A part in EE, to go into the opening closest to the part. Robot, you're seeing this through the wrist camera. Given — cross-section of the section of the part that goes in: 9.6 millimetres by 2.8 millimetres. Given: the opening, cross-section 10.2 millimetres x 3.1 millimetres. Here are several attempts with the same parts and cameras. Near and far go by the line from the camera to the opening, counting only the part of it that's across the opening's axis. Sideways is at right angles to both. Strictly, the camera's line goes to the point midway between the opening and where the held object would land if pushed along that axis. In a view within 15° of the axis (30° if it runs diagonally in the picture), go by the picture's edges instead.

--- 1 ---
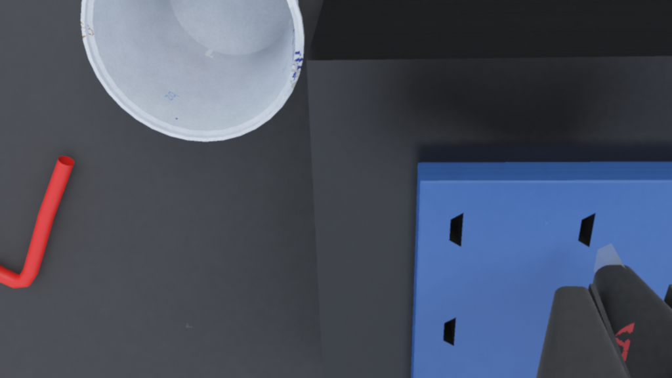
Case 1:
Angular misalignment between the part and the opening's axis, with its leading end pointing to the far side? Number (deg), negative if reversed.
0
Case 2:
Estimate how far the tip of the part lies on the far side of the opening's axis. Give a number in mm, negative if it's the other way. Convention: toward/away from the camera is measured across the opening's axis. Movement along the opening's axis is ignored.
0
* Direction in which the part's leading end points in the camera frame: [0.05, -0.48, 0.88]

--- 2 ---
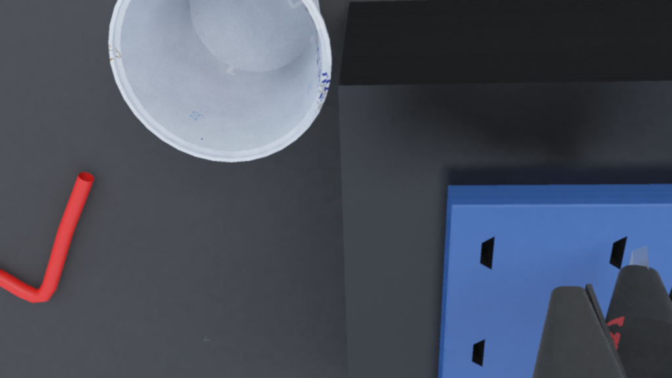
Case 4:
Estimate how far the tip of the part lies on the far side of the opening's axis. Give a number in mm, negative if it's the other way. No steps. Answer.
-4
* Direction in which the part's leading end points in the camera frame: [0.33, -0.46, 0.82]

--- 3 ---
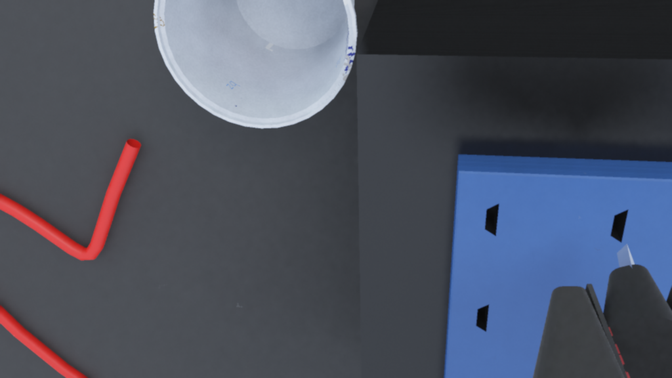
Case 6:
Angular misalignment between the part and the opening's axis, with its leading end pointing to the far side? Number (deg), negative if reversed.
3
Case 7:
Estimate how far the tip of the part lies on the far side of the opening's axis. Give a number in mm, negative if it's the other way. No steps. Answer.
-3
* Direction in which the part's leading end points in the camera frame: [0.25, -0.47, 0.85]

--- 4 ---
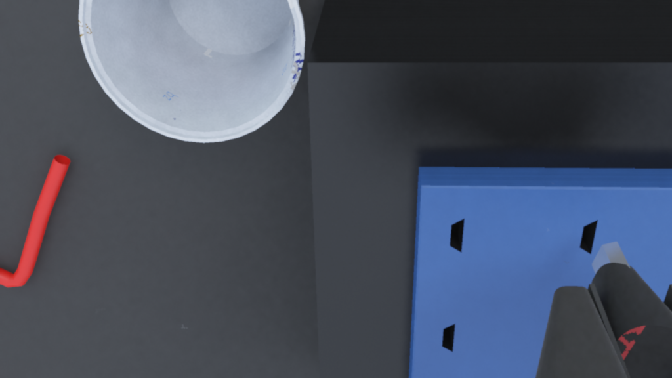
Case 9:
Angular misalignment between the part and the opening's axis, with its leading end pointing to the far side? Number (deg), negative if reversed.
-3
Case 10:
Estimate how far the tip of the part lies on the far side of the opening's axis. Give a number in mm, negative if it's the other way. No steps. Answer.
-2
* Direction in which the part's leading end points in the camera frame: [0.05, -0.54, 0.84]

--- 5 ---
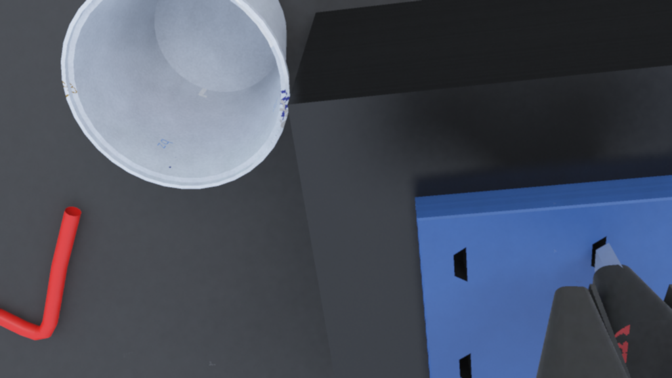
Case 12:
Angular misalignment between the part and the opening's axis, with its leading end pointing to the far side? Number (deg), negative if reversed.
0
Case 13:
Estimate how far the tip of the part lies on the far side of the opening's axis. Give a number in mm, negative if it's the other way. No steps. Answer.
0
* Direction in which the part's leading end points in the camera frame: [0.04, -0.48, 0.88]

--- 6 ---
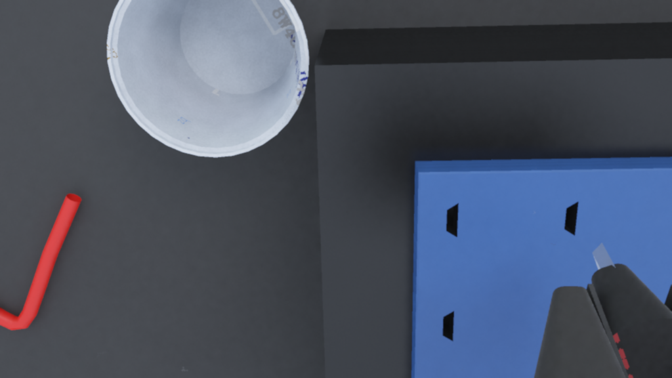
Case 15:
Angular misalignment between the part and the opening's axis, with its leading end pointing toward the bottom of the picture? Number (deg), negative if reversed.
-9
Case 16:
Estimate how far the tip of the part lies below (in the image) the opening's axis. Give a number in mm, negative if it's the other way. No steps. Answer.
-1
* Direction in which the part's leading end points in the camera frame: [0.05, -0.48, 0.88]

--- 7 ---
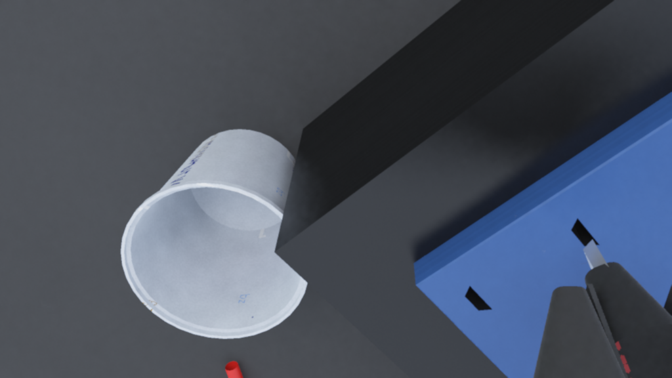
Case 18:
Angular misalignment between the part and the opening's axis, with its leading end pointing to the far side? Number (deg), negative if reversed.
-6
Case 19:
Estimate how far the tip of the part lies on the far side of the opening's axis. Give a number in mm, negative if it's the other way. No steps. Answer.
-2
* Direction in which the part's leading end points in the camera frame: [-0.04, -0.54, 0.84]

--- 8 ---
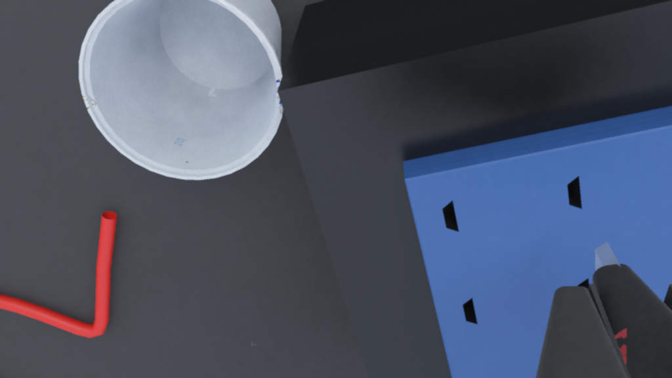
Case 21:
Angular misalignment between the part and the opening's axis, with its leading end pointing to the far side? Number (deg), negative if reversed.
0
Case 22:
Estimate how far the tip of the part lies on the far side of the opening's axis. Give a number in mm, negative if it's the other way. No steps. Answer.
5
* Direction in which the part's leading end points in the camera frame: [0.04, -0.50, 0.87]
